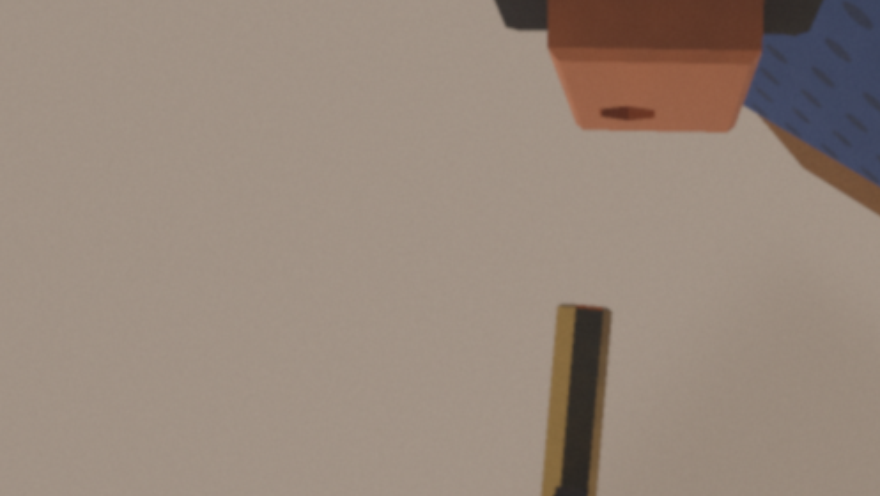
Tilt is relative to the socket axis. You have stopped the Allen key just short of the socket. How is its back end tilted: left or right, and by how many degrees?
Left, 3.4°
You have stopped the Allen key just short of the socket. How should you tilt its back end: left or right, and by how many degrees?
Right, 3.4°
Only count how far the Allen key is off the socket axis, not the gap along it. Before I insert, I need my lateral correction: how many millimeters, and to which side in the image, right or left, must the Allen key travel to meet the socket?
4.8 mm, right
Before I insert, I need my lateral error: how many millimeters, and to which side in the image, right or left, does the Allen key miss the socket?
4.8 mm, left
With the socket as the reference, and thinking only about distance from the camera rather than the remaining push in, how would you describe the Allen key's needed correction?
Closer to the camera
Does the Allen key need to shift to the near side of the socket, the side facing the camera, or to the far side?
near
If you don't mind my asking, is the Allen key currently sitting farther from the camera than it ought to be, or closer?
farther
